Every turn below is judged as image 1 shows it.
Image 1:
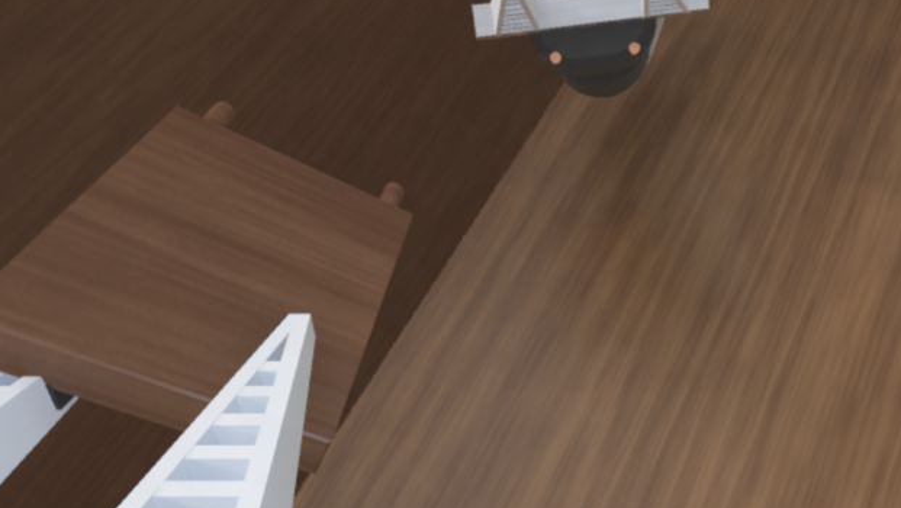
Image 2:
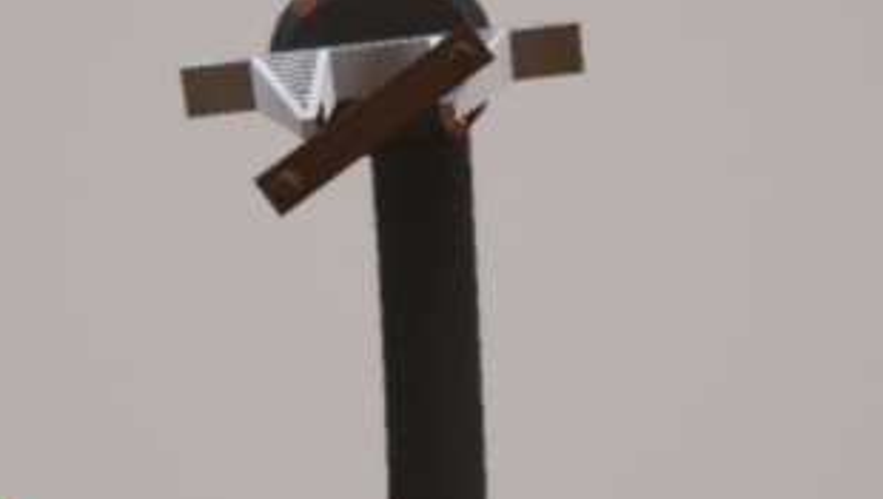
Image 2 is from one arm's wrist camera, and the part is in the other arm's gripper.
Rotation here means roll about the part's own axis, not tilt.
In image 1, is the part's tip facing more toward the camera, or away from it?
Away

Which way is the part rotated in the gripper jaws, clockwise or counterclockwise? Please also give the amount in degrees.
30° clockwise

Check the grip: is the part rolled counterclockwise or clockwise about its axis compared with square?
Clockwise
